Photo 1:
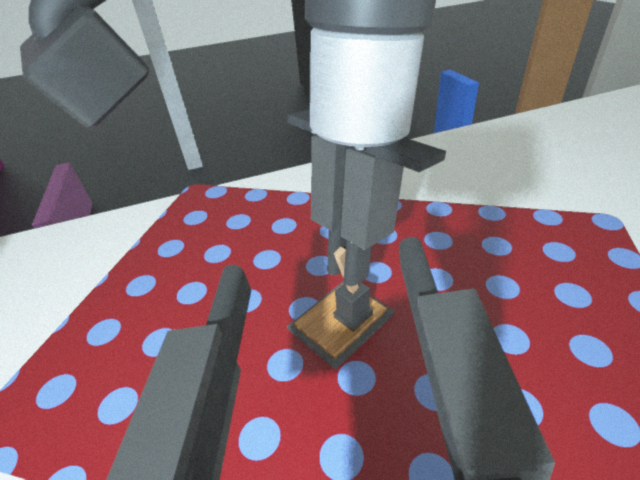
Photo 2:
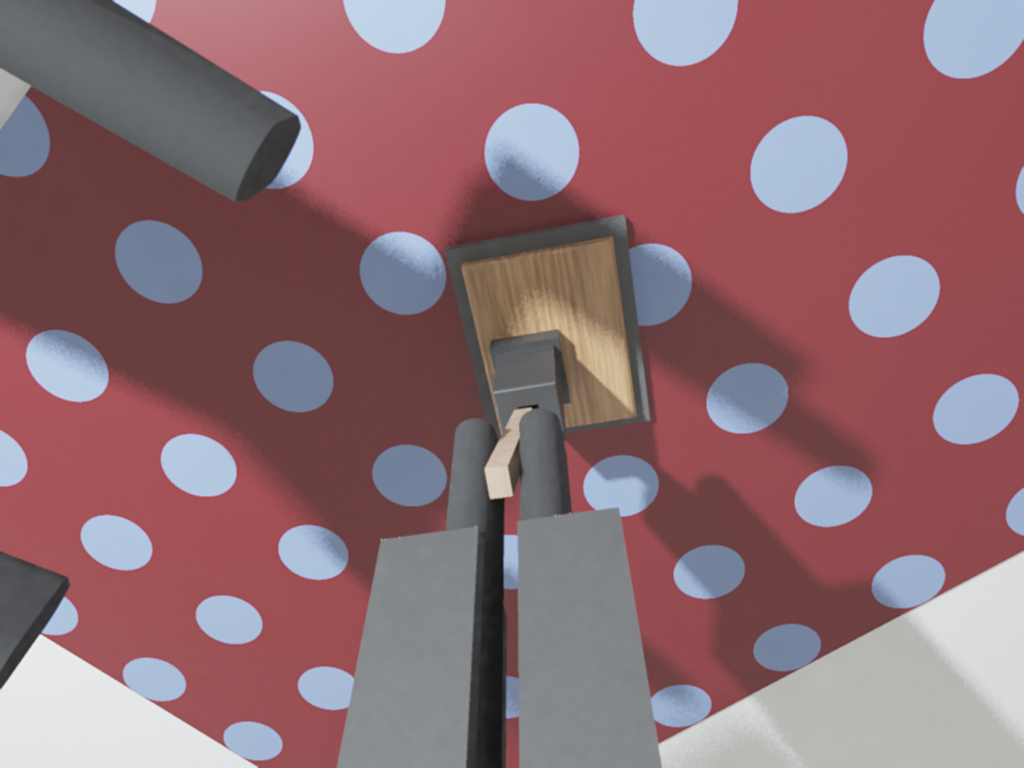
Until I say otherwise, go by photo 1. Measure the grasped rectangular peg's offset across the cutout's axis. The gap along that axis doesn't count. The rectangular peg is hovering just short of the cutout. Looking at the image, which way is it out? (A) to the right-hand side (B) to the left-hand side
A

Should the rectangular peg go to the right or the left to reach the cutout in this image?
The left

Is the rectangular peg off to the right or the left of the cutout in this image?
The right

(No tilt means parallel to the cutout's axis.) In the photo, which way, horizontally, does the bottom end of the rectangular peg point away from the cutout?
Right

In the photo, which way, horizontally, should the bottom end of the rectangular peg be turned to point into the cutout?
Left

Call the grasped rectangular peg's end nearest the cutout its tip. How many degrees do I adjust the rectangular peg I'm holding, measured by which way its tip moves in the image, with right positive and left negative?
-9°

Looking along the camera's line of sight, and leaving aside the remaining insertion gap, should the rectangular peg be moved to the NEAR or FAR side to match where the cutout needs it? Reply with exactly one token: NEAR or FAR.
FAR

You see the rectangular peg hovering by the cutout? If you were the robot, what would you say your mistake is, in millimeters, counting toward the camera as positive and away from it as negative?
+1 mm

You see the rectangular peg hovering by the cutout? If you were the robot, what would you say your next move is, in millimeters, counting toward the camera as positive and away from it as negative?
-1 mm

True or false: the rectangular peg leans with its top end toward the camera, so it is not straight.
True

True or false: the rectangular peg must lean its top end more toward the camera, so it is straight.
False

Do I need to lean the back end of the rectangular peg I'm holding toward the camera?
No.
